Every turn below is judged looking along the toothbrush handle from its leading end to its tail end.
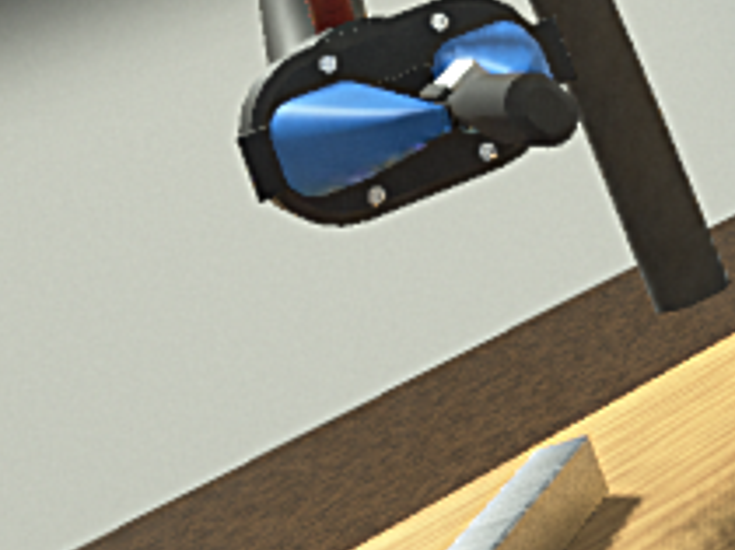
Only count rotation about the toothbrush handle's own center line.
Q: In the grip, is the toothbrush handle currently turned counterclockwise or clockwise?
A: Counterclockwise
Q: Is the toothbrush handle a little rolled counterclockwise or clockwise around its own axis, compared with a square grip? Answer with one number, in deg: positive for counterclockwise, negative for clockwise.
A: 27
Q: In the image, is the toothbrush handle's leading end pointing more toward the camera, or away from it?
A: Toward
